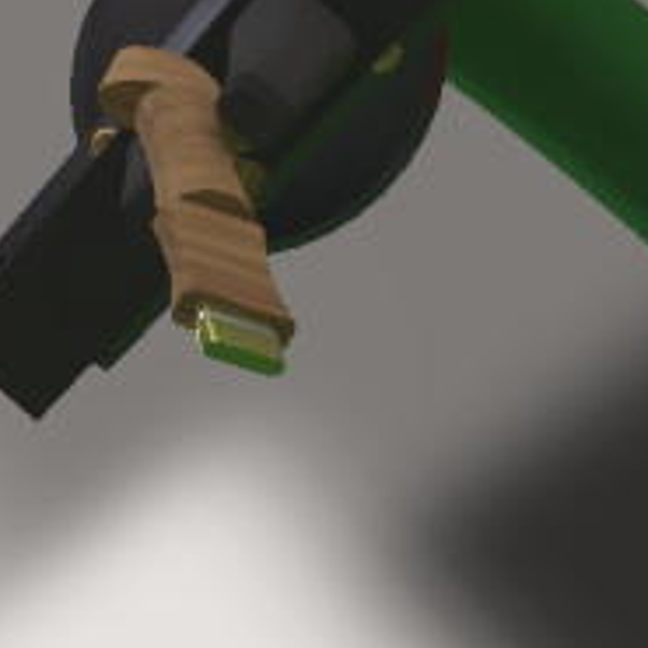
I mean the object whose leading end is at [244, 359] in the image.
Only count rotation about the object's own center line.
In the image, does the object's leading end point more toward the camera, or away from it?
toward
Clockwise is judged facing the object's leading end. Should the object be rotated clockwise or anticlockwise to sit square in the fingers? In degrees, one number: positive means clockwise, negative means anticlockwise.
19
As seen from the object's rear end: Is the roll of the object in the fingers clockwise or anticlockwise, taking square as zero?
clockwise
